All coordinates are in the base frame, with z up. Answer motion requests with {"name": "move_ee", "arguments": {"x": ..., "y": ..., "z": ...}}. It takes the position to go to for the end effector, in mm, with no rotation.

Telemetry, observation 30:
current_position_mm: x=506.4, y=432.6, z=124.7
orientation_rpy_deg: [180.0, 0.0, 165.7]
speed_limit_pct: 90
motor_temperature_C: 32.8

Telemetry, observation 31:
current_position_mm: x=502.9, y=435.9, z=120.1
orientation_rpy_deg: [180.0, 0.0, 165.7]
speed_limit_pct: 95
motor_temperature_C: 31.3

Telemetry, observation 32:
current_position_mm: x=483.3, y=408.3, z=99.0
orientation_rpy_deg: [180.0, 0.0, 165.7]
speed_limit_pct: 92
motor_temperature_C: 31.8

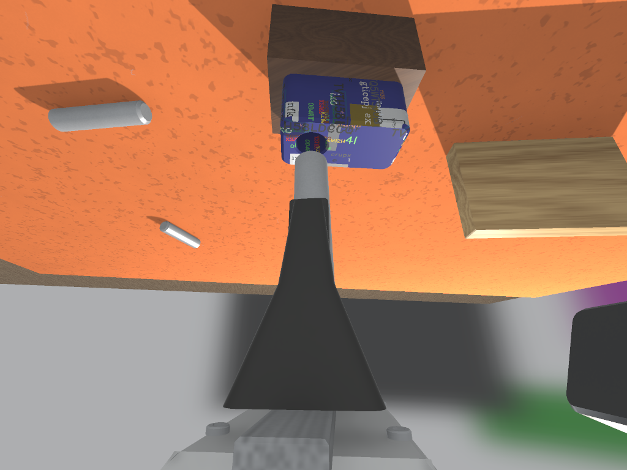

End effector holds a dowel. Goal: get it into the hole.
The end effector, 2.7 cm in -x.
{"name": "move_ee", "arguments": {"x": 456.3, "y": 408.3, "z": 99.0}}
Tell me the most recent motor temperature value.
31.8 C
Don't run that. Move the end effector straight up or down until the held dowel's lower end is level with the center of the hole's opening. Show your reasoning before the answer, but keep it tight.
Now at x=483.3, y=408.3, z=99.0
Move by x=0.0, y=0.0, z=-7.6
x: 483.3 + 0.0 = 483.3
y: 408.3 + 0.0 = 408.3
z: 99.0 - 7.6 = 91.4
Answer: {"name": "move_ee", "arguments": {"x": 483.3, "y": 408.3, "z": 91.4}}
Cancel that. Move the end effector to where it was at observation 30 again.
{"name": "move_ee", "arguments": {"x": 506.4, "y": 432.6, "z": 124.7}}
